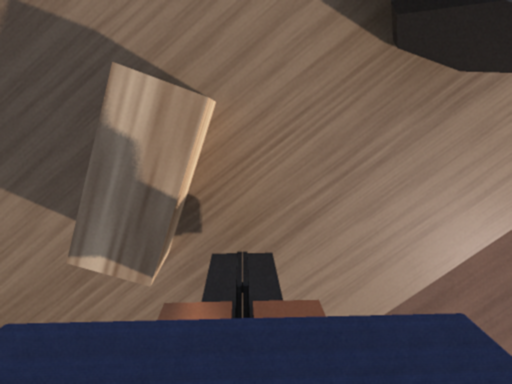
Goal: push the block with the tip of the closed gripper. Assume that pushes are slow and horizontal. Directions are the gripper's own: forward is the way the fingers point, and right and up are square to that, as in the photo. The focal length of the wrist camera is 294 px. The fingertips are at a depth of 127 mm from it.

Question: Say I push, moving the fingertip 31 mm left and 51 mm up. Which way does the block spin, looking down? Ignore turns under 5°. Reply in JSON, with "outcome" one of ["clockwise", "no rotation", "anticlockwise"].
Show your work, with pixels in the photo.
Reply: The push goes from (242, 269) to (162, 150).
In the photo, it goes mostly up.
The center of mass is at (146, 176).
The push's line passes right of the center of mass.
Pushing up, right of the center of mass, turns it counterclockwise.
Answer: {"outcome": "anticlockwise"}

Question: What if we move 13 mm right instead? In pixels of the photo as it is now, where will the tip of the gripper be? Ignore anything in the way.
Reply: (271, 268)

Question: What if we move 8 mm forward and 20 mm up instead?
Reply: (242, 219)

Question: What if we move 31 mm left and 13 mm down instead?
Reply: (173, 296)

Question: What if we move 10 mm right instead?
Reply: (266, 268)
